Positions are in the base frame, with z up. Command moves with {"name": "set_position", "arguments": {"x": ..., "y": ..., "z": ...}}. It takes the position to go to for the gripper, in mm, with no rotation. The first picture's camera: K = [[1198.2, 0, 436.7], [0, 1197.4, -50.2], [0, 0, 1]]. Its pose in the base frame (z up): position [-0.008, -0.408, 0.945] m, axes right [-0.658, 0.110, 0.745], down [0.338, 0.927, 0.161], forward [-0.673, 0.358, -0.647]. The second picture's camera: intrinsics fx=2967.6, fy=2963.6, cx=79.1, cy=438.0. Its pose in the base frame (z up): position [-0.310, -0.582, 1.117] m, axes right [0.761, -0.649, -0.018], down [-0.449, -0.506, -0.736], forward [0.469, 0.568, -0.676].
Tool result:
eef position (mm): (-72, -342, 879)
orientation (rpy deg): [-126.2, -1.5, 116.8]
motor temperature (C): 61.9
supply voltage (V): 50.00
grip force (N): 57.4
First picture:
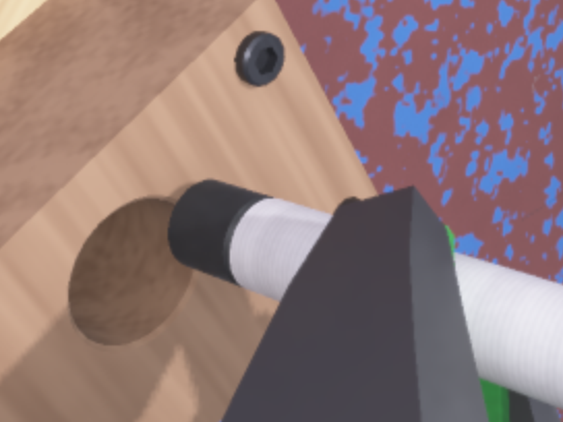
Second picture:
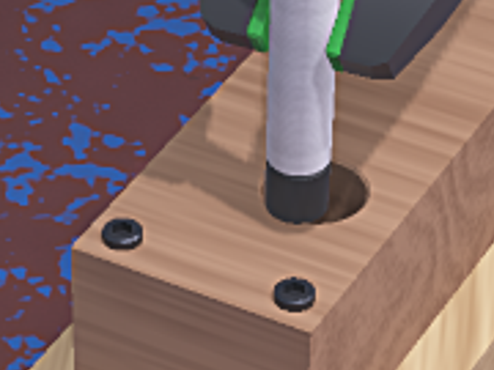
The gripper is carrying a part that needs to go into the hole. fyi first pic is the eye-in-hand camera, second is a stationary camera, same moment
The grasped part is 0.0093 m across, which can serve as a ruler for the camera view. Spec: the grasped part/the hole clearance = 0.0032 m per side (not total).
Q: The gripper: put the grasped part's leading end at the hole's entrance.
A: {"name": "set_position", "arguments": {"x": -65, "y": -339, "z": 877}}

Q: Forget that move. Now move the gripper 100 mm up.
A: {"name": "set_position", "arguments": {"x": -72, "y": -342, "z": 979}}
